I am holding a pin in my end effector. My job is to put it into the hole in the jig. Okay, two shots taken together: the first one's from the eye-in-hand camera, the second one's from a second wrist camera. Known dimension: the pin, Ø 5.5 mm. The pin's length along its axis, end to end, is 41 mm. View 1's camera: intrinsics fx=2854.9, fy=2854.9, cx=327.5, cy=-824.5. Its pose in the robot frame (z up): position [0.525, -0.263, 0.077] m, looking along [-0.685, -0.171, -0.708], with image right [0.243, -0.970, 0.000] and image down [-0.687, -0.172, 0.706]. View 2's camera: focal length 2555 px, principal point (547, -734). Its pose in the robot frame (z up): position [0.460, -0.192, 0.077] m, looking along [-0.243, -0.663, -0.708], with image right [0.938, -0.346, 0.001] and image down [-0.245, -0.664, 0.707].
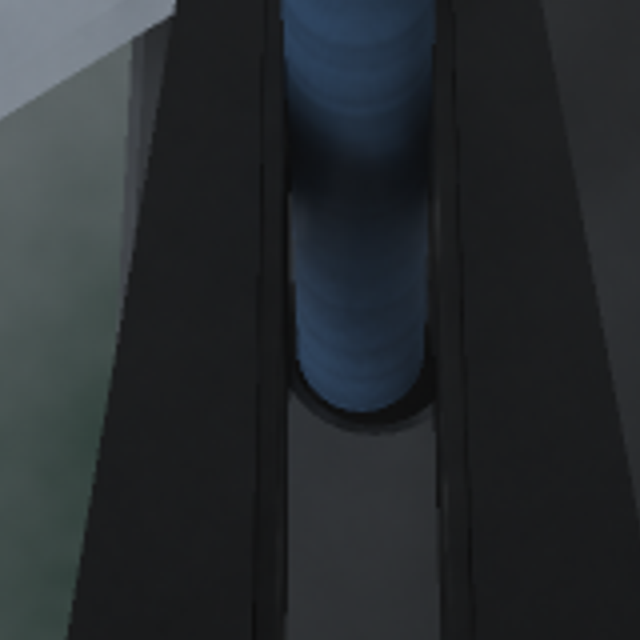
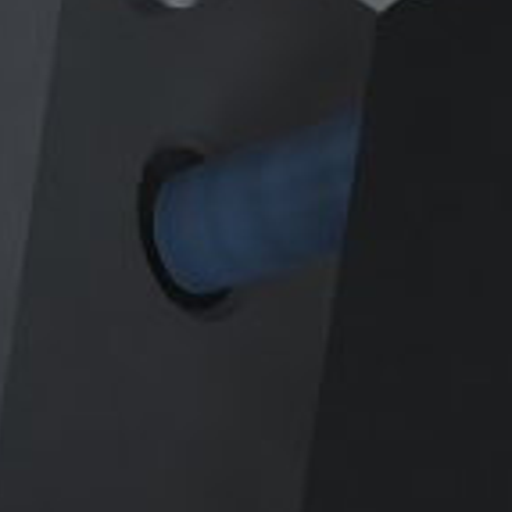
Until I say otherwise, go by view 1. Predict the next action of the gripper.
It's lined up and straight, so slide it straight in.
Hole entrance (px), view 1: (374, 334)
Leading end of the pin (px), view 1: (361, 347)
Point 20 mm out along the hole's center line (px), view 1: (372, 117)
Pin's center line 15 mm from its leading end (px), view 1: (359, 190)
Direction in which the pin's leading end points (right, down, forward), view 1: [0.01, 0.71, 0.71]
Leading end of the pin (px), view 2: (193, 231)
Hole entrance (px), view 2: (200, 223)
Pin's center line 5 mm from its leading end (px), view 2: (277, 204)
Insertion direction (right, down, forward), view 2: [-0.82, 0.41, 0.41]
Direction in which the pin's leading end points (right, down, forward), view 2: [-0.82, 0.40, 0.40]
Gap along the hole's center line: 0.2 mm
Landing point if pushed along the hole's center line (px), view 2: (190, 232)
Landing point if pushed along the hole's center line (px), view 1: (361, 348)
